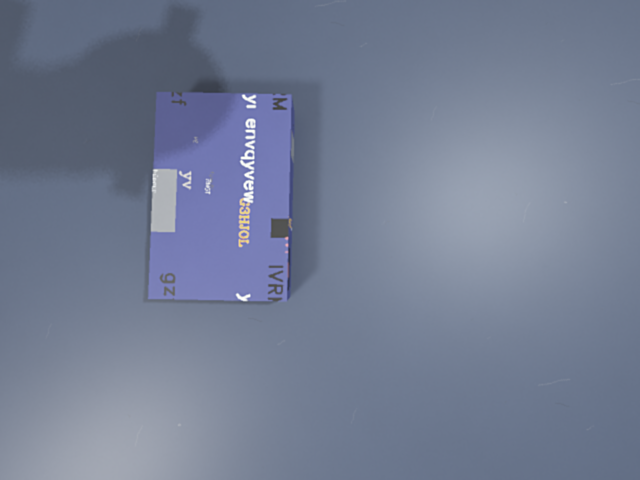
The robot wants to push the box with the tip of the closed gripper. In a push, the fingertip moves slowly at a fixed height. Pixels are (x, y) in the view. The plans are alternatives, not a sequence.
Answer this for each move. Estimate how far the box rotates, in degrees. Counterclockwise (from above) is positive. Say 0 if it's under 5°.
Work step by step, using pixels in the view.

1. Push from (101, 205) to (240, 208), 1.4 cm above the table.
Center of mass: (226, 199)
Looking along the push, its line passes 0.5 cm right of the center of mass.
Pushing on the right turns it counterclockwise.
Answer: 6

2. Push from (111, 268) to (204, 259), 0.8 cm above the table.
Center of mass: (226, 199)
Looking along the push, its line passes 3.6 cm right of the center of mass.
Pushing on the right turns it counterclockwise.
Answer: 20
